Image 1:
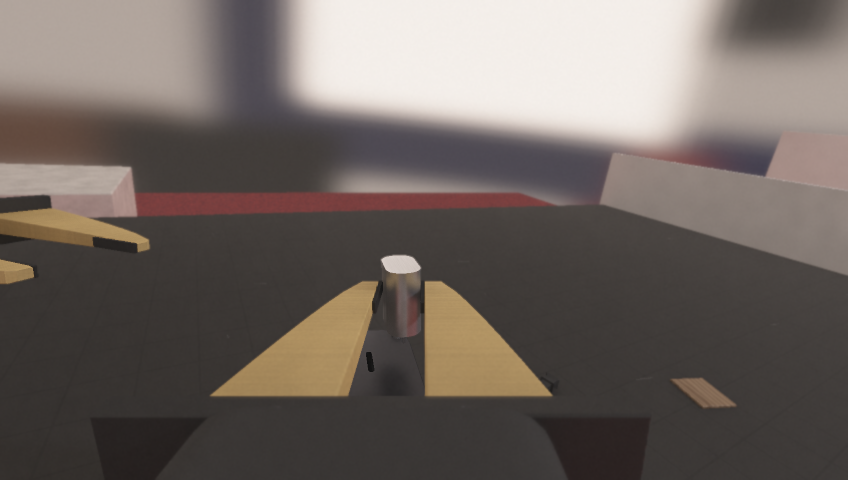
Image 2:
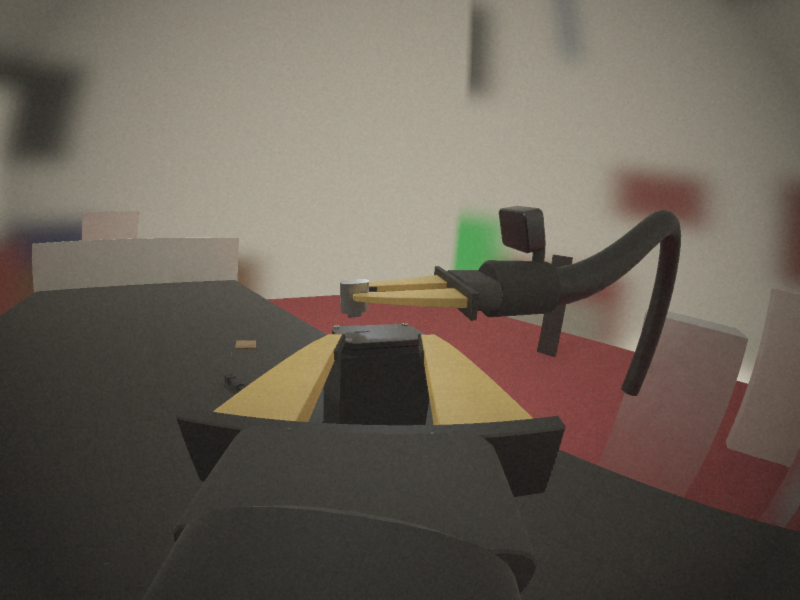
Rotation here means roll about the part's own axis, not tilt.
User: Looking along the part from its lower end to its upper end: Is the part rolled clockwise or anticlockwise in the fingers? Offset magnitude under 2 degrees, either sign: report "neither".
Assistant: clockwise
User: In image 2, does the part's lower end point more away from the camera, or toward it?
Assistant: away
